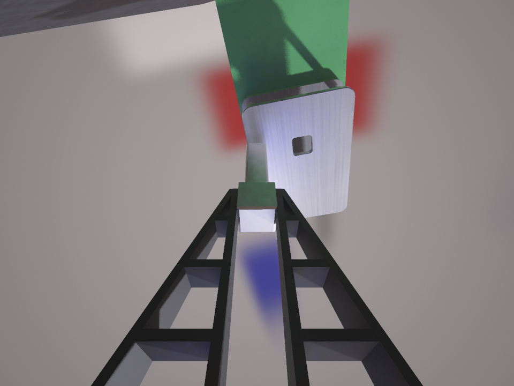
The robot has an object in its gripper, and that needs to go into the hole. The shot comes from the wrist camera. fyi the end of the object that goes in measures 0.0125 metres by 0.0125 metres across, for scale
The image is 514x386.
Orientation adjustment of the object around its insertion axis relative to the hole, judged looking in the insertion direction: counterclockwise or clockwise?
counterclockwise
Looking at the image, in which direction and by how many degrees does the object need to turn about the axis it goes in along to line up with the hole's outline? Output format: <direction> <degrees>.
counterclockwise 10
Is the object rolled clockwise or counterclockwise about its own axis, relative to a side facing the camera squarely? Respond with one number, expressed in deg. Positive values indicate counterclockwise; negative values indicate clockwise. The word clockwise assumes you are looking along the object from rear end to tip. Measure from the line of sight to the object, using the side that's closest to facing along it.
0
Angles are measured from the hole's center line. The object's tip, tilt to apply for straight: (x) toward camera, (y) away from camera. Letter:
y
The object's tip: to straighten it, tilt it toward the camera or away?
Away, by 4°.
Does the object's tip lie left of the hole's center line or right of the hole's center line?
left
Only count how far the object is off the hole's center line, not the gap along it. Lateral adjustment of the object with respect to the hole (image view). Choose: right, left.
Right
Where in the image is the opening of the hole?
[302, 145]
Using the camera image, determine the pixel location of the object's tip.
[256, 151]
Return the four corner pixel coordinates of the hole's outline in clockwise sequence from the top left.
[291, 138], [311, 134], [312, 152], [293, 156]
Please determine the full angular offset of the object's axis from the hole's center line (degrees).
6°
